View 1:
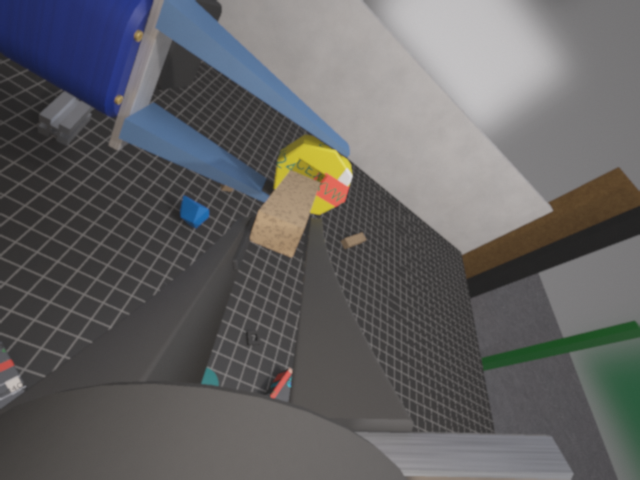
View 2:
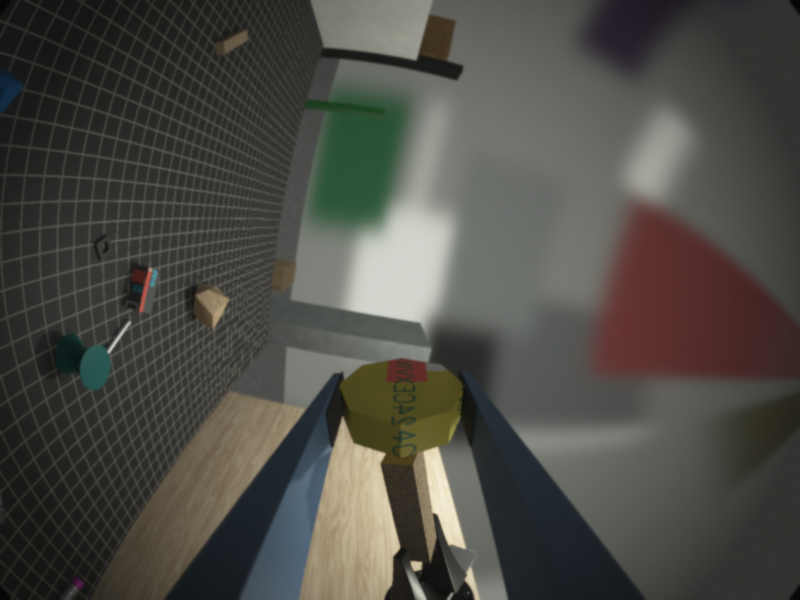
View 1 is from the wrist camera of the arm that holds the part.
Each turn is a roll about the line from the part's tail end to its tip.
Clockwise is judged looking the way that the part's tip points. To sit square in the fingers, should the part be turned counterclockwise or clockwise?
counterclockwise
